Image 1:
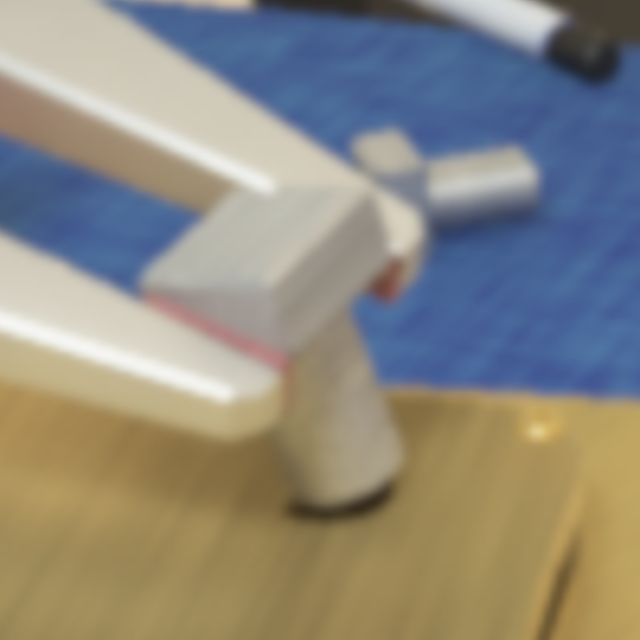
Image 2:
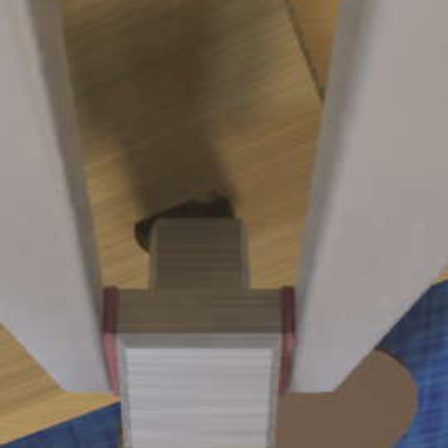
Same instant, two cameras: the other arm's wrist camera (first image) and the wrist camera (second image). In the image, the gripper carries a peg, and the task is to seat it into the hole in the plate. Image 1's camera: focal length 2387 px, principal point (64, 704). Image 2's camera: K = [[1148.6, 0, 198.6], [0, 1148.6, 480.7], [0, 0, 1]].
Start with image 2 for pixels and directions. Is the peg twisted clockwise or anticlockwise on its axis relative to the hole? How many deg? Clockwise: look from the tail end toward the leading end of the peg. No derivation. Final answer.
Clockwise, 21.9°

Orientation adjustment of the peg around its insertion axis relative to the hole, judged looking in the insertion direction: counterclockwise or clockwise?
counterclockwise

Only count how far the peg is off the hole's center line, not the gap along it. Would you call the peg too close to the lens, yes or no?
No

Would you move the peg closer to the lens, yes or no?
Yes

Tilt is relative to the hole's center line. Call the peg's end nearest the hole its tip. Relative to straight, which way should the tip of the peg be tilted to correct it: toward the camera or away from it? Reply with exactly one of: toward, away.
toward

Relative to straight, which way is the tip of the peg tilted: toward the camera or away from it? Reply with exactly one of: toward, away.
away

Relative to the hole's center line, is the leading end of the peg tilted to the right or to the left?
Right
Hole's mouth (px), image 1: (331, 490)
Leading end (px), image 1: (347, 472)
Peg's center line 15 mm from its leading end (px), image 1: (294, 340)
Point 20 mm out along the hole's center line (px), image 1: (320, 299)
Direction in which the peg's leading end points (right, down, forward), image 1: [0.38, 0.76, 0.52]
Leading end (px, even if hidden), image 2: (199, 238)
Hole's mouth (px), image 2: (184, 225)
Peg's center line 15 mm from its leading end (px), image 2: (199, 323)
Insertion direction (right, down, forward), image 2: [-0.18, -0.86, 0.48]
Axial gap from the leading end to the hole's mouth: 2 mm
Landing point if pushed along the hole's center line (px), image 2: (196, 229)
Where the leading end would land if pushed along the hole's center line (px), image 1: (348, 486)

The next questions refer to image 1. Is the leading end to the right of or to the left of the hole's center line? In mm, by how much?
Right, 2 mm

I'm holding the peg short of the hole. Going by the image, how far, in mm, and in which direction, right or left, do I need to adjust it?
2 mm, left
